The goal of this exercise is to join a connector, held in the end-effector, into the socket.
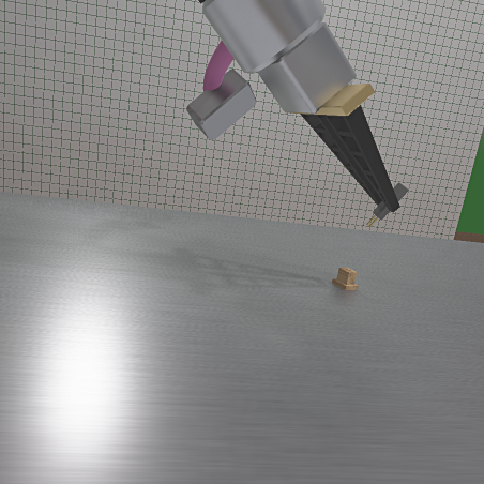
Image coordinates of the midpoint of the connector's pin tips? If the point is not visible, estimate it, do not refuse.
x=368, y=225
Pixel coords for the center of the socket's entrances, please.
x=348, y=269
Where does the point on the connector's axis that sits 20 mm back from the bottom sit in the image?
x=389, y=202
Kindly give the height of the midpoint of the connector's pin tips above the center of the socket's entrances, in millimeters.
33.0
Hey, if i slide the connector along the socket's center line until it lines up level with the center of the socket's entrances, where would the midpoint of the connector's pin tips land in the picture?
x=358, y=272
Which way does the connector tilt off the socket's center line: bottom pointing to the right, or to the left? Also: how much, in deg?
29 degrees left
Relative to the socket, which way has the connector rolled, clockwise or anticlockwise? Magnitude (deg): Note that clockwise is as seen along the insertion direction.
Can't tell exactly from this view: probably between 66 degrees clockwise and 5 degrees anticlockwise. A closer look or another angle would help.
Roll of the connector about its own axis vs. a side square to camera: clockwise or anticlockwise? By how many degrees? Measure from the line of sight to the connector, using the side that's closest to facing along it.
Hard to tell from this view: somewhere between 4 degrees anticlockwise and 74 degrees anticlockwise. I'd look again from closer, or from another side.
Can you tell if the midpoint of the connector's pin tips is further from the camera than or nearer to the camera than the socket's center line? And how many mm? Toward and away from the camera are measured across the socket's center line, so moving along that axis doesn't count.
Unclear from this view: probably between 8.0 mm nearer and 5.0 mm further. A closer look or another angle would help.
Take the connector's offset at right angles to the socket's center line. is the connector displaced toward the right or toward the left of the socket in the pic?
toward the right
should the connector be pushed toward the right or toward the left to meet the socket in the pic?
toward the left
